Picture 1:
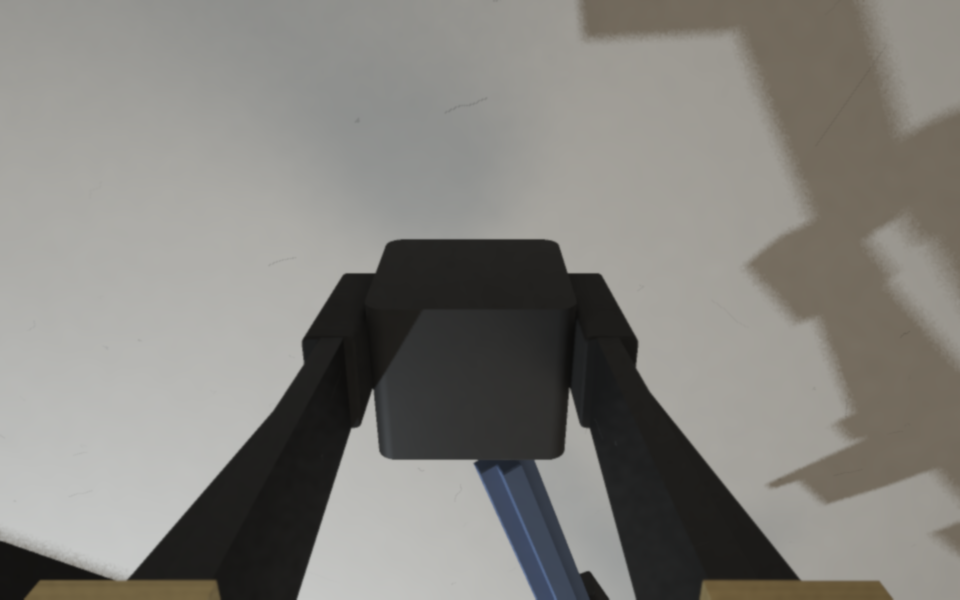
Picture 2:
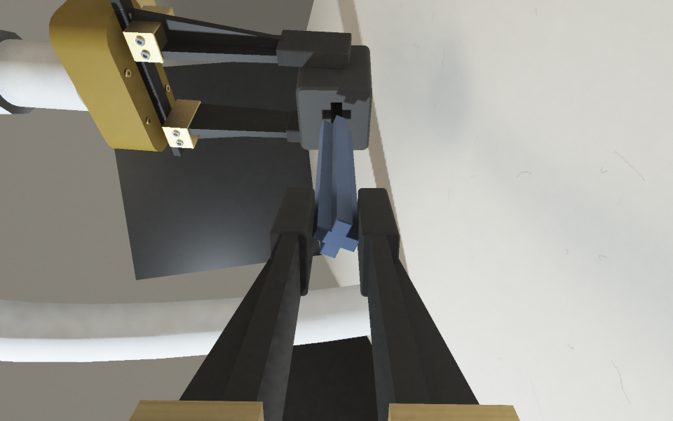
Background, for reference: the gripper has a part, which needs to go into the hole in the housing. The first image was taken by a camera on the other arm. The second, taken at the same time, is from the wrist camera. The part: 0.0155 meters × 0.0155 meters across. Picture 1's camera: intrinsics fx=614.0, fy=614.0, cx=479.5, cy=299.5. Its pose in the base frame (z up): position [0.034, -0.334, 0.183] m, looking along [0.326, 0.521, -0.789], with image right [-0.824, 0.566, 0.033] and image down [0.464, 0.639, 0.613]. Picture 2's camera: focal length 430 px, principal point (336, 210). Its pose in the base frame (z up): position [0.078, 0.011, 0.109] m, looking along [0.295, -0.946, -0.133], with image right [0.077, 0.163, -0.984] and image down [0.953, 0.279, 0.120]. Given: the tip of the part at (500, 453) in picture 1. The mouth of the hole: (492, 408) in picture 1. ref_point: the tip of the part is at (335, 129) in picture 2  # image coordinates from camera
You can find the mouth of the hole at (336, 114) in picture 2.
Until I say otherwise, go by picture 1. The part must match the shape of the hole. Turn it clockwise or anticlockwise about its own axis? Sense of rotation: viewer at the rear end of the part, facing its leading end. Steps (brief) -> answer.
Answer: Across its leading end, its midline runs from (477, 467) to (523, 440)
Matched to the hole, that would run from (475, 460) to (525, 447)
So it's rolled about 23° clockwise
So: anticlockwise

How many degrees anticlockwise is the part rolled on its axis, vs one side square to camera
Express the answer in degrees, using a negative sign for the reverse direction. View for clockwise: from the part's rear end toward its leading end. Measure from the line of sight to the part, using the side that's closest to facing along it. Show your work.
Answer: Across its leading end, its midline runs from (477, 467) to (523, 440)
Square to the camera, that would run from (476, 464) to (524, 443)
So it's rolled about 9° clockwise
So: -9

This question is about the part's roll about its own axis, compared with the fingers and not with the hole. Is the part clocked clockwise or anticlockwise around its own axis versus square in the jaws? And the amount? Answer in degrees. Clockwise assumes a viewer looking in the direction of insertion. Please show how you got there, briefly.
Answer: Across its leading end, its midline runs from (477, 467) to (523, 440)
Square in the fingers, that would run from (475, 460) to (525, 447)
So it's rolled about 22° clockwise
So: 22° clockwise

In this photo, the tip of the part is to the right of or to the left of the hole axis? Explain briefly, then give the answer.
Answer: Leading end at (500, 453), hole at (492, 408)
Gap along the axis ≈ 15.3 mm
Pushed straight in, it lands at (501, 409)
Its miss has a component of 8.5 px to the right
Scale that way ≈ 3.73 px/mm
Offset = 8.5 / 3.73 = 2.3 mm
So: right

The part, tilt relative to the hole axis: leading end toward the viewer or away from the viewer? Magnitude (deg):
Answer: 2° toward

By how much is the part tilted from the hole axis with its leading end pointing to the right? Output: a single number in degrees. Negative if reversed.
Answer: -19
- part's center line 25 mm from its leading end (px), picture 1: (526, 514)
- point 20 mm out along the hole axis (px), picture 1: (492, 466)
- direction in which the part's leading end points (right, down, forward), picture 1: [-0.32, -0.84, -0.44]
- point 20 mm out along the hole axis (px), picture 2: (335, 139)
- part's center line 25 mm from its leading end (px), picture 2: (335, 149)
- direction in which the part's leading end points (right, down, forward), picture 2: [0.00, -0.54, 0.84]
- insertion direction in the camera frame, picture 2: [0.02, -0.78, 0.62]
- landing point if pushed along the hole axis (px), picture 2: (336, 111)

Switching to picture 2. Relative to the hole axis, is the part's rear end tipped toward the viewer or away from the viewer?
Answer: toward

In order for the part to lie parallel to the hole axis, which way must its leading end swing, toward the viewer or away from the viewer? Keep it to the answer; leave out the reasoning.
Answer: toward
